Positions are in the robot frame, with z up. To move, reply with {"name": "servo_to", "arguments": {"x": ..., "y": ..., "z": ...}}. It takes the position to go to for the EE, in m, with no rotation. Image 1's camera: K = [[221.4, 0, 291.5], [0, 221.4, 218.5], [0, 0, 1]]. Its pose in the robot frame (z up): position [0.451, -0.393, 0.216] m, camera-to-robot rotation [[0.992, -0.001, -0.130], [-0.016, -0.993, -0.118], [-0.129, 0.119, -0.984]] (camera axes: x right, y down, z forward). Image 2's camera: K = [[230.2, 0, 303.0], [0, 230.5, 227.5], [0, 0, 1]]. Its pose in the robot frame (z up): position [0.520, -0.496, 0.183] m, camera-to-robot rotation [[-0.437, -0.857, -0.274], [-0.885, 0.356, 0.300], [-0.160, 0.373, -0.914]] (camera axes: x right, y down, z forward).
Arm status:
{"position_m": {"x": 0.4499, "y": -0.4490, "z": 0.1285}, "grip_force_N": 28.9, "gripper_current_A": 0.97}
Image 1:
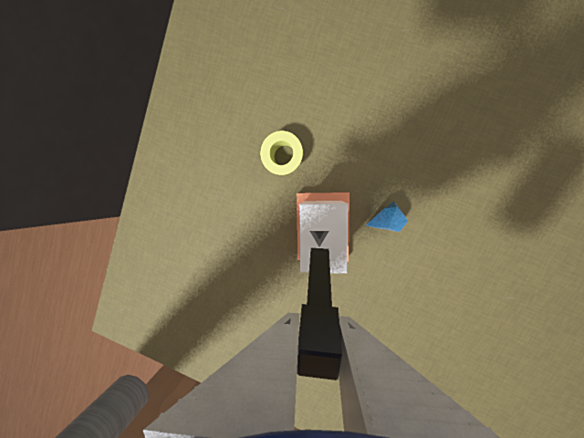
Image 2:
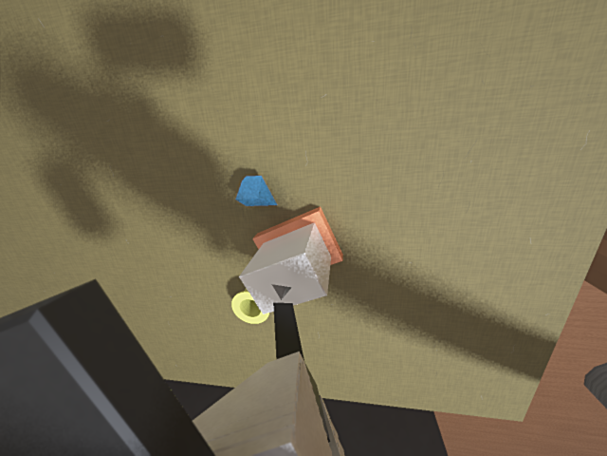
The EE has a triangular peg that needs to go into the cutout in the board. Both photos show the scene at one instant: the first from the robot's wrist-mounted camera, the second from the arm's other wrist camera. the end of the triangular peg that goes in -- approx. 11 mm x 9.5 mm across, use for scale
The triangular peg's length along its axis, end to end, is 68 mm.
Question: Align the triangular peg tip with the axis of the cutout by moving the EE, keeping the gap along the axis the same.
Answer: {"name": "servo_to", "arguments": {"x": 0.4496, "y": -0.4431, "z": 0.1285}}

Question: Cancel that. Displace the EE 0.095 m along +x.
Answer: {"name": "servo_to", "arguments": {"x": 0.5449, "y": -0.4490, "z": 0.1285}}
